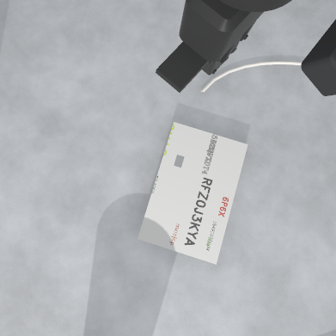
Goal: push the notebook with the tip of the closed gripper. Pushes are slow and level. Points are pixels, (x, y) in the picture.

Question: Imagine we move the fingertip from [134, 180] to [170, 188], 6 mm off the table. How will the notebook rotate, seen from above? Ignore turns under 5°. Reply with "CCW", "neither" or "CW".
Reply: neither

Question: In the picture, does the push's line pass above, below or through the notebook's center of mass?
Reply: Through it

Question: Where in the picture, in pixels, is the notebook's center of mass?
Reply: [193, 190]

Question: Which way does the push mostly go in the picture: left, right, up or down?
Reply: right
